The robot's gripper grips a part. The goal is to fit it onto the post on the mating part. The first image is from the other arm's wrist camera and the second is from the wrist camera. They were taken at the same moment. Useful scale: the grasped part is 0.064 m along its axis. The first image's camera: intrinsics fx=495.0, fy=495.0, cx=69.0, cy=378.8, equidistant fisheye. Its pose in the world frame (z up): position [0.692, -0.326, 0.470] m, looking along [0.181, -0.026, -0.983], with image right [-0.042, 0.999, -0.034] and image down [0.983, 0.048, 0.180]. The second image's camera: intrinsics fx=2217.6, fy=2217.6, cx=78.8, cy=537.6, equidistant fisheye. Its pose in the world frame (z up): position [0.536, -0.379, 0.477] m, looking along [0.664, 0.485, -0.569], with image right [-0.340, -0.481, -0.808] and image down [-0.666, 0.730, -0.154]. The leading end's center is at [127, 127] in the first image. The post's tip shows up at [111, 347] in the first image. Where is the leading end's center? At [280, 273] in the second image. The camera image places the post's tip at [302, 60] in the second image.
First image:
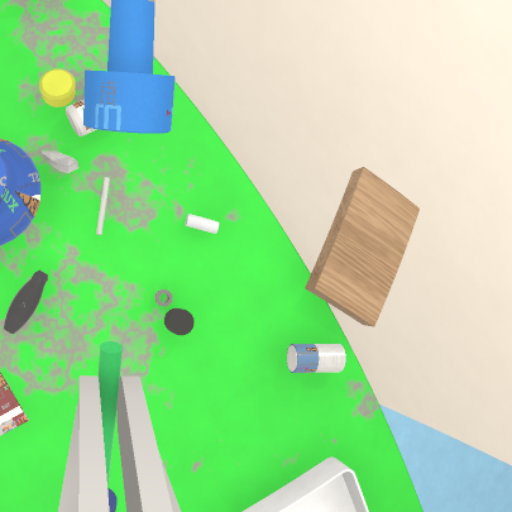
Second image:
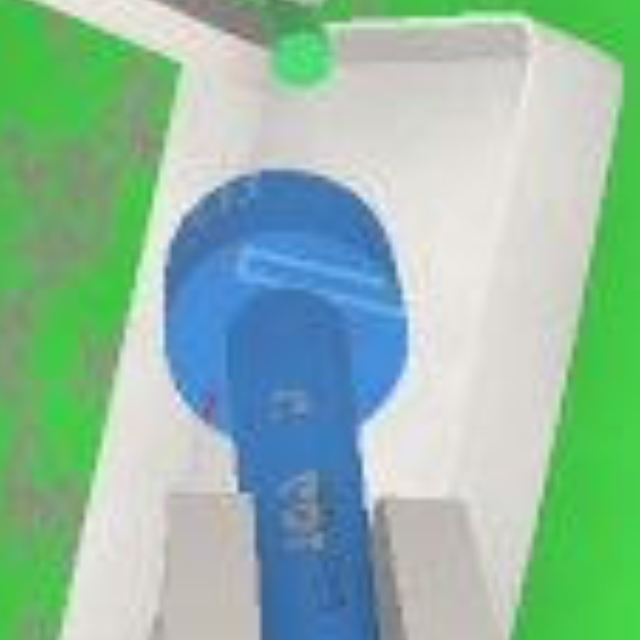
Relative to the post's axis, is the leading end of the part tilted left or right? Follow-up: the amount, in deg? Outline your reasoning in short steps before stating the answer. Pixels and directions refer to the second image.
Leading end at [280, 273]
30 mm back along its center line: [299, 470]
If it were straight, that would be at [300, 472]
The difference has a component of 0.7 px left
At about 15.2 px/mm, that's 0.7 / 15.2 = 0.0 mm
Its back end leans asin(0.0 / 30) = 0° that way
=> 0°
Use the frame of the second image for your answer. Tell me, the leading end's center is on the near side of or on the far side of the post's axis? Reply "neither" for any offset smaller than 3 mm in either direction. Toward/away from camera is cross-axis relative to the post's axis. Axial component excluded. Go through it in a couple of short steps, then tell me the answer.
The second image: leading end at [280, 273], post at [302, 60]
The first image: leading end at [127, 127], post at [111, 347]
Let g be the gap along the axis, d the offset away from the second image's camera, and s the offset to the right in the second image
s ≈ -4.4 mm
In the second image it looks 16.1 mm out along the axis: 0.35 g + 0.94 d + 0.03 s = 16.1
In the first image it looks 45.2 mm out along the axis: 0.85 g + 0.35 d + 0.39 s = 45.2
Solving: g = 56.8 mm, d = -3.9 mm
=> Near side
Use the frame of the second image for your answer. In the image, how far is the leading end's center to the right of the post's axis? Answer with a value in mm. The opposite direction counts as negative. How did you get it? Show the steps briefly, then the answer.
Leading end at [280, 273], post at [302, 60]
Gap along the axis ≈ 56.7 mm
Pushed straight on, it lands at [253, 30]
Its miss has a component of 43.9 px left
Scale that way ≈ 9.91 px/mm
Offset = 43.9 / 9.91 = 4.4 mm
=> -4.4
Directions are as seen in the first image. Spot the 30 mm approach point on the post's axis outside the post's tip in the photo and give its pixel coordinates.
[119, 238]
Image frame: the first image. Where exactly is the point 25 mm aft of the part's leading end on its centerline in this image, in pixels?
[132, 9]
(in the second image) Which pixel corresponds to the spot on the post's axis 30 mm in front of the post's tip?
[321, 176]
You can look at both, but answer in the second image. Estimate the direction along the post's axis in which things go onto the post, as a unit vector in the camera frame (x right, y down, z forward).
[0.03, -0.54, 0.84]
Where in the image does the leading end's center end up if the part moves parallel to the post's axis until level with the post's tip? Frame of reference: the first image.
[110, 359]
